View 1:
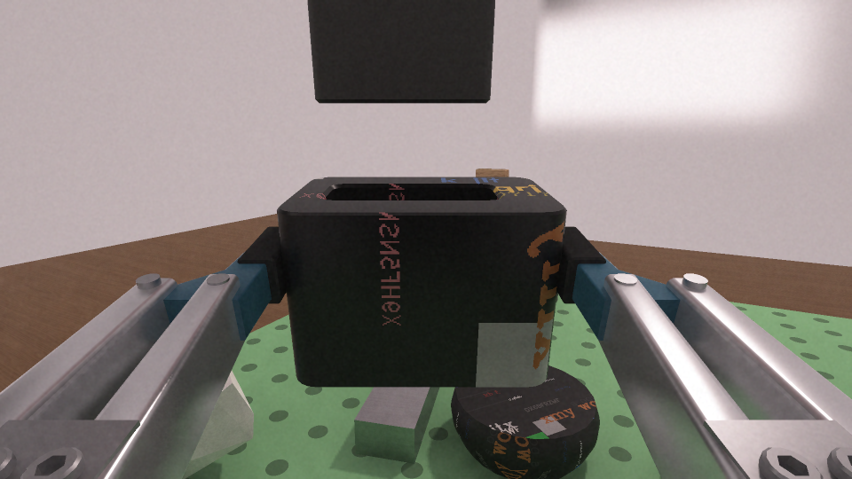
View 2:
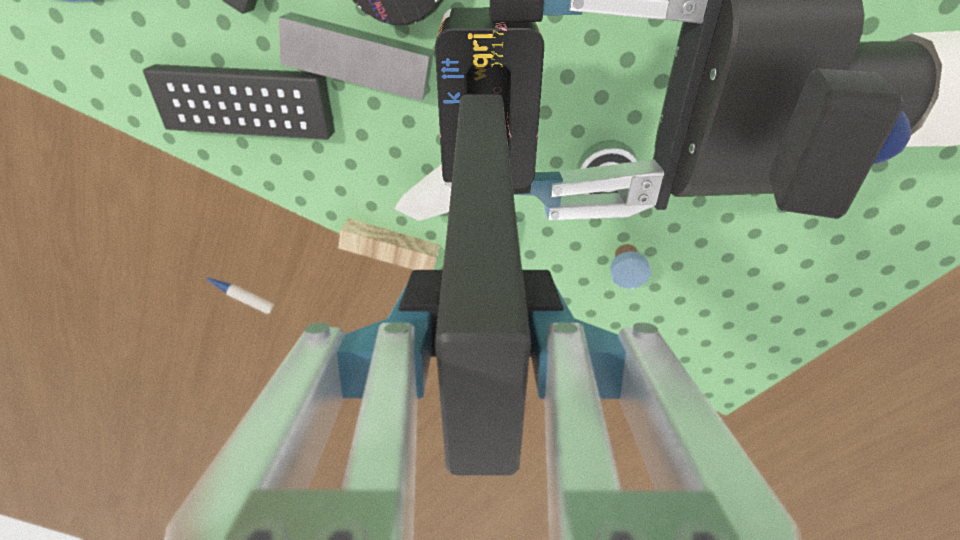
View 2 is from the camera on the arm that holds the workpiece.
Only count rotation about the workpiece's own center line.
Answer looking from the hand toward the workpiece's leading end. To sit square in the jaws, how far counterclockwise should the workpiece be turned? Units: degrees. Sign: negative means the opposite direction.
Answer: 0.0
